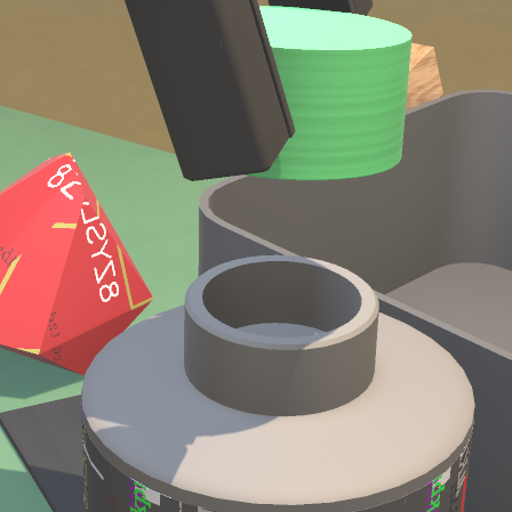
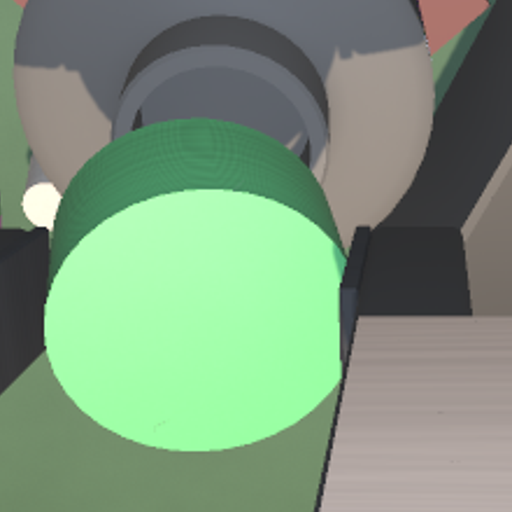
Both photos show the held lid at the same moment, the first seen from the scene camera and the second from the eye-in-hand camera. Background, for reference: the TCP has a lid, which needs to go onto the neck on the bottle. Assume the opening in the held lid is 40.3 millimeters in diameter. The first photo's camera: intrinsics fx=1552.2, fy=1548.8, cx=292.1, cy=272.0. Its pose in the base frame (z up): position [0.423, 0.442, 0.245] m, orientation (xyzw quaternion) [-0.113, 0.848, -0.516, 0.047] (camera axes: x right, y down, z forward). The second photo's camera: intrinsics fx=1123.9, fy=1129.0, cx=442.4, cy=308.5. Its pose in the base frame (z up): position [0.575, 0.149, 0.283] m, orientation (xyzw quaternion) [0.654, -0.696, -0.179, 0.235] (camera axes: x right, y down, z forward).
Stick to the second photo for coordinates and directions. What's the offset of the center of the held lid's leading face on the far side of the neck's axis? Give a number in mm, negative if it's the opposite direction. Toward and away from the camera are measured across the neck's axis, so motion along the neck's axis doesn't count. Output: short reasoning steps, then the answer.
The second photo: leading end at (197,247), neck at (221,151)
The first photo: leading end at (287,149), neck at (282,297)
Let g be the gap along the axis, d the offset away from the second photo's camera, and s the offset to the right in the second photo
s ≈ -1.3 mm
In the second photo it looks 15.3 mm out along the axis: 0.44 g + 0.9 d + 0.01 s = 15.3
In the first photo it looks 28.2 mm out along the axis: 0.88 g - 0.24 d + 0.41 s = 28.2
Solving: g = 32.9 mm, d = 0.9 mm
=> +0.9
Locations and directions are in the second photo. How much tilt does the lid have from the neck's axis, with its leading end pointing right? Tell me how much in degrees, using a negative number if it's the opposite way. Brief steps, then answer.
Leading end at (197,247)
20 mm back along its center line: (206,315)
If it were straight, that would be at (185,319)
The difference has a component of 20.1 px right
At about 7.2 px/mm, that's 20.1 / 7.2 = 2.8 mm
Its back end leans asin(2.8 / 20) = 8° that way, so its leading end points left
=> -8
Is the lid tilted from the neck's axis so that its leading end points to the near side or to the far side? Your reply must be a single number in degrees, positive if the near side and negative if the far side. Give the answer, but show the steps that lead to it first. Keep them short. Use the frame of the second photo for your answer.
Leading end at (197,247)
20 mm back along its center line: (206,315)
If it were straight, that would be at (185,319)
The difference has a component of 5.9 px to the near side
At about 5.81 px/mm, that's 5.9 / 5.81 = 1.0 mm
Its back end leans asin(1.0 / 20) = 3° that way, so its leading end points to the far side
=> -3
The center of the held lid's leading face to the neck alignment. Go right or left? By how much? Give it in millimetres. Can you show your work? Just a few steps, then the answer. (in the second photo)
Leading end at (197,247), neck at (221,151)
Gap along the axis ≈ 33.0 mm
Pushed straight on, it lands at (213,153)
Its miss has a component of 7.5 px left
Scale that way ≈ 5.66 px/mm
Offset = 7.5 / 5.66 = 1.3 mm
=> Right, 1.3 mm
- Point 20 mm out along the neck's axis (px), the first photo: (285,207)
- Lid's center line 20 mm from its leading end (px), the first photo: (294,45)
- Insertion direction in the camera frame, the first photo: [-0.04, 0.89, 0.46]
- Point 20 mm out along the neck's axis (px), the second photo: (213,204)
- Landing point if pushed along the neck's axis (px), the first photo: (281,301)
